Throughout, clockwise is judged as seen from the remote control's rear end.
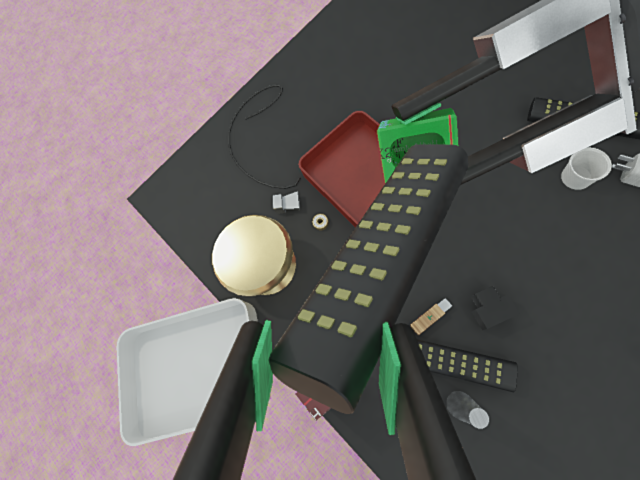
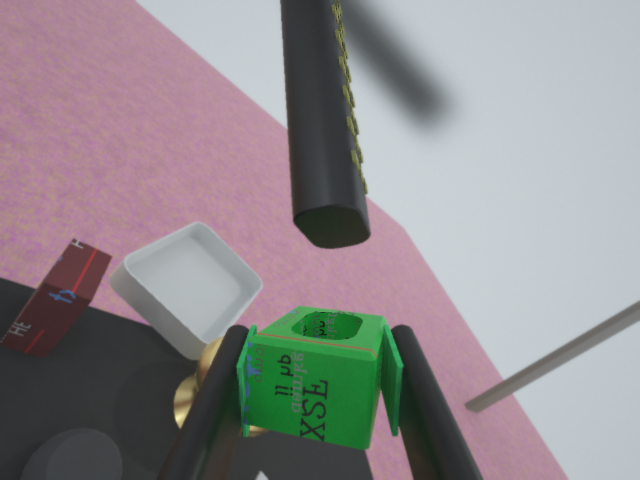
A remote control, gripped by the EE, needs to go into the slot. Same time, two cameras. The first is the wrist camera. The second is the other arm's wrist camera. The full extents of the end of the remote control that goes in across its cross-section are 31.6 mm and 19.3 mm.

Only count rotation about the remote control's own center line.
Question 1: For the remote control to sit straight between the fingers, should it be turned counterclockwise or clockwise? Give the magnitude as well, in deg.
18.6° clockwise
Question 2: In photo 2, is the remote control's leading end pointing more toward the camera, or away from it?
Toward
